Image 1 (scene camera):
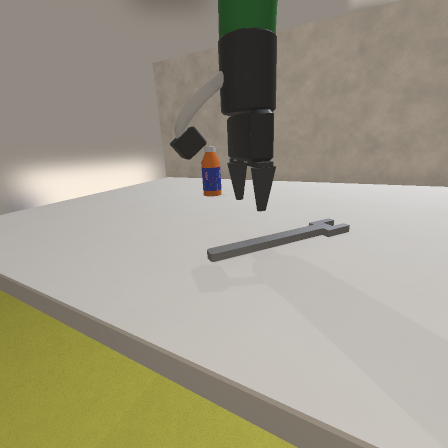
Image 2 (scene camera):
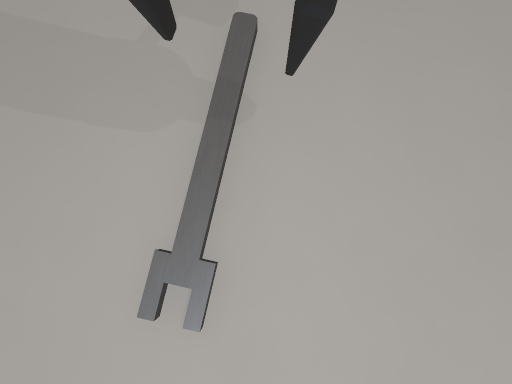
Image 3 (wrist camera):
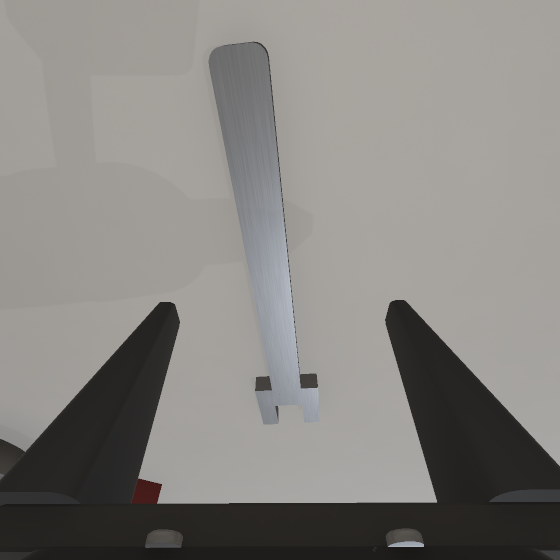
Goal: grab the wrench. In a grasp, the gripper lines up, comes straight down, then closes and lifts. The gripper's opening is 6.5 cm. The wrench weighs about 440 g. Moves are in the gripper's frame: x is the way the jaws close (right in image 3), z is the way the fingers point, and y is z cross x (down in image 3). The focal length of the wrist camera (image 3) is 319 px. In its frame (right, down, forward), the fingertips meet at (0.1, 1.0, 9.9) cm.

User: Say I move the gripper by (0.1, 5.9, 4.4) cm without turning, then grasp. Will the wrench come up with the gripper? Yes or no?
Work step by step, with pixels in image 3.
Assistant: Open fingertips: (222, 336) and (345, 335)
Their height above the table: 1.9 cm
Way in: clear.
Between the pads: nothing. They close 0.8 cm short of it.
Answer: No

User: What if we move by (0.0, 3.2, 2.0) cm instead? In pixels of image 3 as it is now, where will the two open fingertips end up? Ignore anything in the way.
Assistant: (205, 334) and (359, 333)
